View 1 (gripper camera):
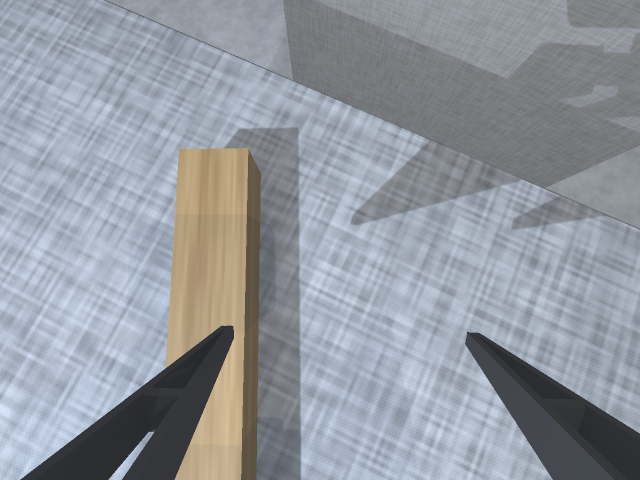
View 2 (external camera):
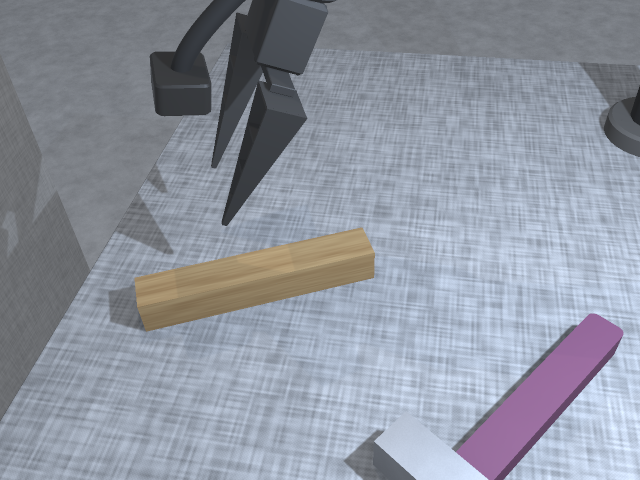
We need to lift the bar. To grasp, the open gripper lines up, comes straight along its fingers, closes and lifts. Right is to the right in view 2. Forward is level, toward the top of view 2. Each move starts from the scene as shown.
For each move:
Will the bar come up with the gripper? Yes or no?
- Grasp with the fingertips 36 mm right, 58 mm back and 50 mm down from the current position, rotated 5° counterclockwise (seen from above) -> Yes
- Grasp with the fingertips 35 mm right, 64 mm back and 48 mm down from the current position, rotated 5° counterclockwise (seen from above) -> Yes
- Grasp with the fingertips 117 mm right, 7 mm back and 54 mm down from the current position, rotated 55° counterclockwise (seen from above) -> No
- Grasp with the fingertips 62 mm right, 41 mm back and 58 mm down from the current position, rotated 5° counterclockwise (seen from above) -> Yes
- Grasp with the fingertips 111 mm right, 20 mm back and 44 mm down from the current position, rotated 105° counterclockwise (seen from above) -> No
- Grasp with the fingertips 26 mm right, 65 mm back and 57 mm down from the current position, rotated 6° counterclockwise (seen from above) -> Yes
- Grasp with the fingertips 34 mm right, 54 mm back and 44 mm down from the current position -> Yes
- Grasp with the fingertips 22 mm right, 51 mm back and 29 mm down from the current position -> No
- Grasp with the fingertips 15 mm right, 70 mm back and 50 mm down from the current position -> Yes
